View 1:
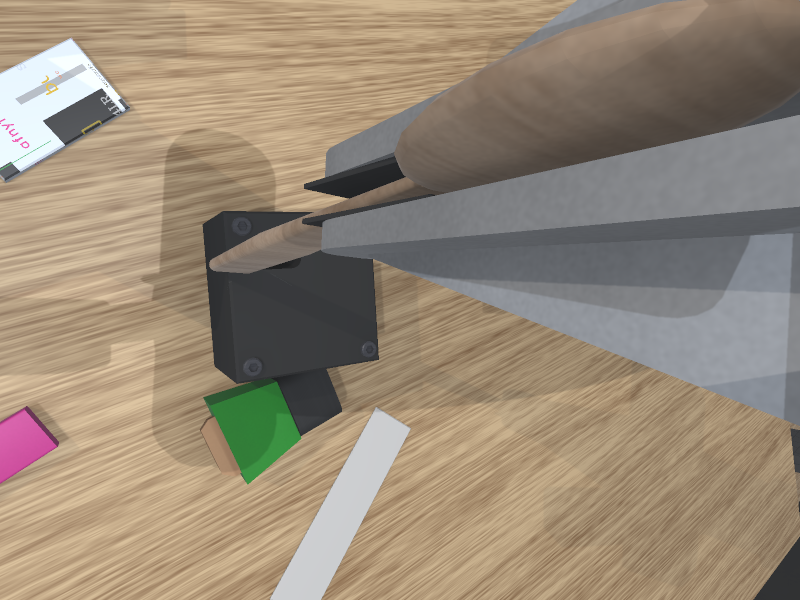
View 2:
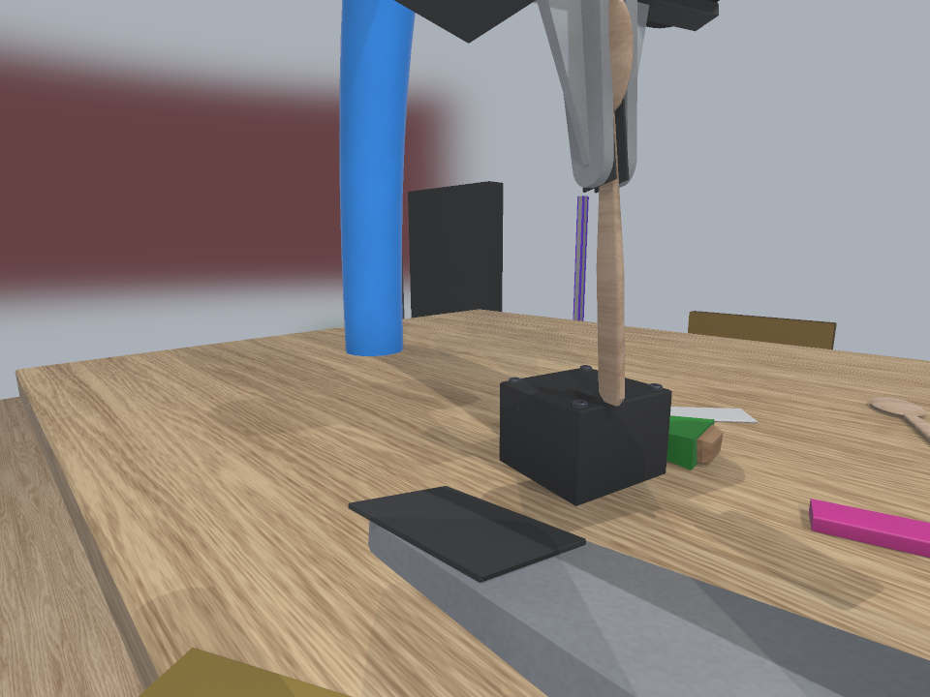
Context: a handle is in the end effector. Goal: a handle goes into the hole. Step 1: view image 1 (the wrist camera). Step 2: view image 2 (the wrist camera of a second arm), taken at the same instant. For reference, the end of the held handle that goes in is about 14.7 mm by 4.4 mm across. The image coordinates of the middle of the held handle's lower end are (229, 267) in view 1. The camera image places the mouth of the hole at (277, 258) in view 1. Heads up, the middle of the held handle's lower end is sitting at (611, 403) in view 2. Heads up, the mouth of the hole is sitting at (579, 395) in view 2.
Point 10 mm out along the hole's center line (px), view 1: (286, 257)
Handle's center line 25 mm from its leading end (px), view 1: (248, 259)
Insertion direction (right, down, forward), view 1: [-0.52, -0.03, 0.85]
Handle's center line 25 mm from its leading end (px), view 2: (610, 347)
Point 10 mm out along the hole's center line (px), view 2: (580, 374)
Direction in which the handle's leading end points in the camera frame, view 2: [0.07, 0.97, 0.21]
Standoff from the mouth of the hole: 0 mm
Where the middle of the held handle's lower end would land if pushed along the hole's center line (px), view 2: (611, 403)
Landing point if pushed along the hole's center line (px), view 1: (229, 267)
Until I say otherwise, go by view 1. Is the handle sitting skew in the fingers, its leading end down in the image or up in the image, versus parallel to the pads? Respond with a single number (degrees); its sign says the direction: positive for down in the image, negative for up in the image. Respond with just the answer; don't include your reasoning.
4
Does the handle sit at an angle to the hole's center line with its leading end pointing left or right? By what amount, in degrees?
1° left
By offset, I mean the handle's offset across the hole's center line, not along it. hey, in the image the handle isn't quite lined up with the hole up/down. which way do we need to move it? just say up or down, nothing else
up
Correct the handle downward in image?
No
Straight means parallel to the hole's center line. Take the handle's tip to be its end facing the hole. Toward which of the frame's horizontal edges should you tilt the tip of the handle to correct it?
Toward the top edge
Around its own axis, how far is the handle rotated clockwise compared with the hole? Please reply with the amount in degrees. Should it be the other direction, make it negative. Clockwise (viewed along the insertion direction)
7
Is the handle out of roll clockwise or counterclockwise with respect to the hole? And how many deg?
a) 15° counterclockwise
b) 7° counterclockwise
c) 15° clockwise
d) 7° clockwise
d
